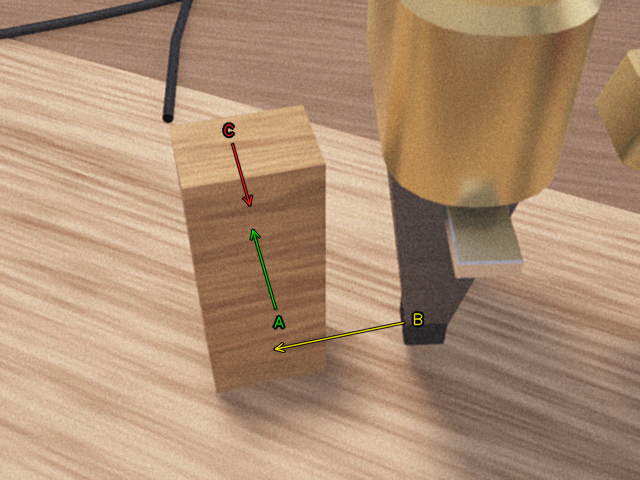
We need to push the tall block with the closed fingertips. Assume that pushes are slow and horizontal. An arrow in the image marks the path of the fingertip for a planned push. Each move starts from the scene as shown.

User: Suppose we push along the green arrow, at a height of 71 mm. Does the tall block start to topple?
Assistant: Yes

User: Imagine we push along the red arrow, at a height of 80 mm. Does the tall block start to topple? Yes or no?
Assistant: Yes
